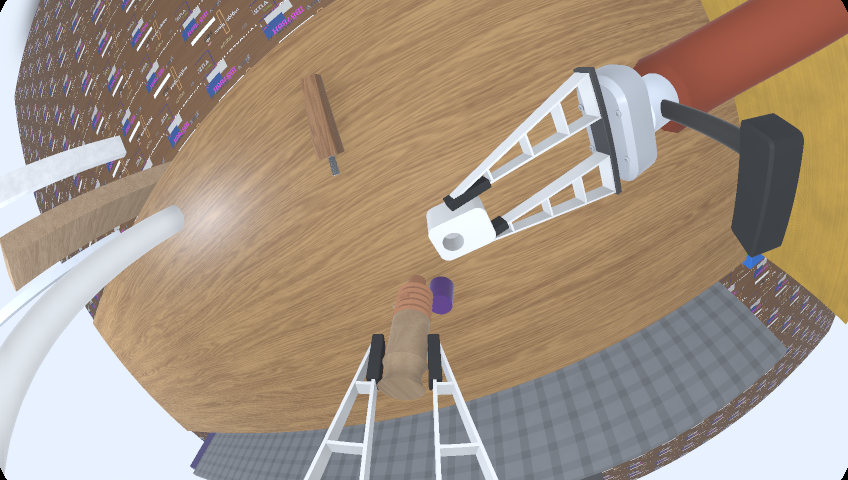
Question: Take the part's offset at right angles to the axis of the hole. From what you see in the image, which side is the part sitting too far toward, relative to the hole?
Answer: The left
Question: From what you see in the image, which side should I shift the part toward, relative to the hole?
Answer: The right
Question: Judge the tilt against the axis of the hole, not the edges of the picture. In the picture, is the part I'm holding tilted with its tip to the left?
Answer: No
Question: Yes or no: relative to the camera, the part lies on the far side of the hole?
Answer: Yes
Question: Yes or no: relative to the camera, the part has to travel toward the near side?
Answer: Yes
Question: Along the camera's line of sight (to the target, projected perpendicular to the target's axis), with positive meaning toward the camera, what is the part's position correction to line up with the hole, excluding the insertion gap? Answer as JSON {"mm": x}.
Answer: {"mm": 24.9}
